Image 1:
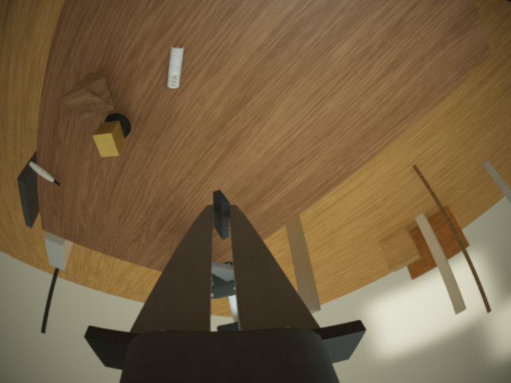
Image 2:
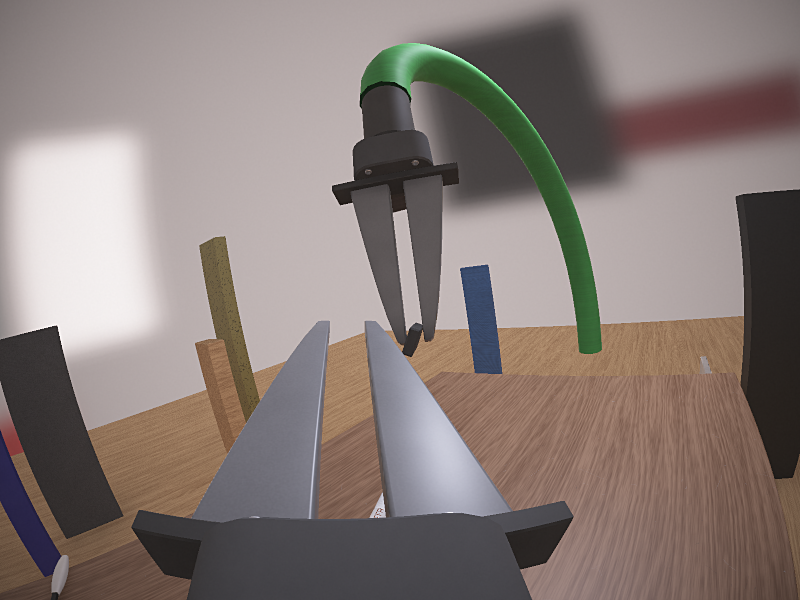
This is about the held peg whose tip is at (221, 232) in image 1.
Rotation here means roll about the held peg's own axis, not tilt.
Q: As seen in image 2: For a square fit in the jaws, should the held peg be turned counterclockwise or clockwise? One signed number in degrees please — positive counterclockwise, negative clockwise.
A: +27

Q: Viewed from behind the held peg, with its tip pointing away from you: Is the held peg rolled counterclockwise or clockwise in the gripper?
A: Counterclockwise

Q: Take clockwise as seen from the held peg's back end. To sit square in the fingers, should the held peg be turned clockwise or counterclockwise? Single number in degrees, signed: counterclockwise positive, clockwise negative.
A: -27

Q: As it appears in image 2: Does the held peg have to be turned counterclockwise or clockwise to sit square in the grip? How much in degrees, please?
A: Counterclockwise, 27°
